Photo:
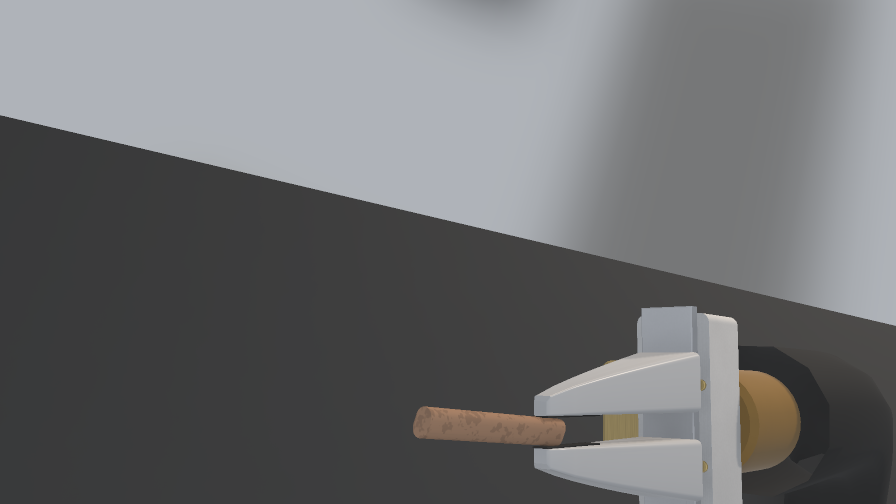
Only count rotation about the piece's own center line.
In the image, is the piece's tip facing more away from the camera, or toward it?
Toward
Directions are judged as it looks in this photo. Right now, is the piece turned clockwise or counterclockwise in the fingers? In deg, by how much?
Clockwise, 19°
